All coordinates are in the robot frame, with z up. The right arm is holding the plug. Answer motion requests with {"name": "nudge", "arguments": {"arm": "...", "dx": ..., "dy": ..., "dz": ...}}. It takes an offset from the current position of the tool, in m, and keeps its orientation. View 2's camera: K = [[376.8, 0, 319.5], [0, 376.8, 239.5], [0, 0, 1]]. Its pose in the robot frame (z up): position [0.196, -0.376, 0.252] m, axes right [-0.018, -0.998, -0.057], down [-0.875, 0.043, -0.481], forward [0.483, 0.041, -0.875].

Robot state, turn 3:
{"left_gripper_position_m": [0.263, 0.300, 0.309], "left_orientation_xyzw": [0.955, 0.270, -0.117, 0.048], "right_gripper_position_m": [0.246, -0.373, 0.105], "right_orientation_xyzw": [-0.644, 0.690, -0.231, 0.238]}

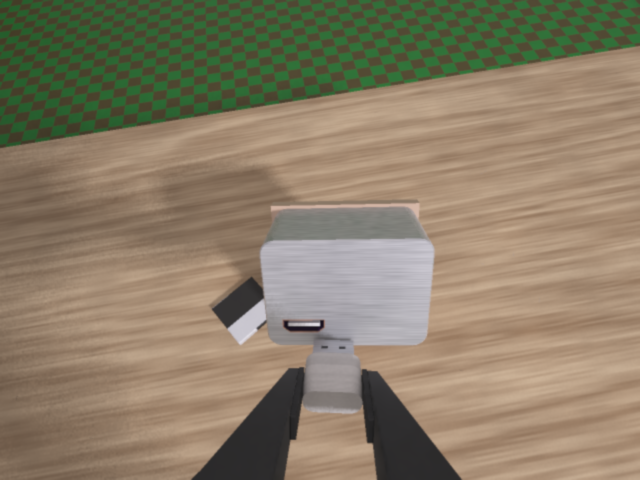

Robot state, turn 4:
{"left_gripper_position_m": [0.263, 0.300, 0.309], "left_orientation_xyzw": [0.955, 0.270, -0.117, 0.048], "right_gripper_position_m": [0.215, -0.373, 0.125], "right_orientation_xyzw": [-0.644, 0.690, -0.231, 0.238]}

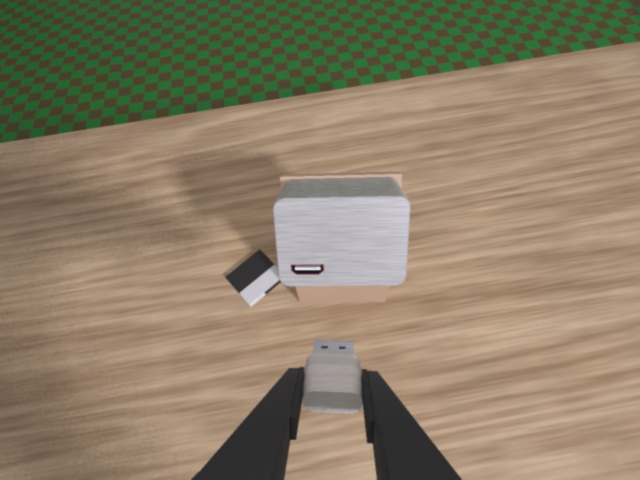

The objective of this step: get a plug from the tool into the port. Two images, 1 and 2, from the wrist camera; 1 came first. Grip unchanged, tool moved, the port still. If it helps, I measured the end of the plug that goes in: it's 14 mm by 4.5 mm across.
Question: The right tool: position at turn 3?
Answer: [0.246, -0.373, 0.105]
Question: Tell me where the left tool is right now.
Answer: [0.263, 0.300, 0.309]
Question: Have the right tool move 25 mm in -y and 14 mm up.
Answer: {"name": "nudge", "arguments": {"arm": "right", "dx": 0.000, "dy": -0.025, "dz": 0.014}}
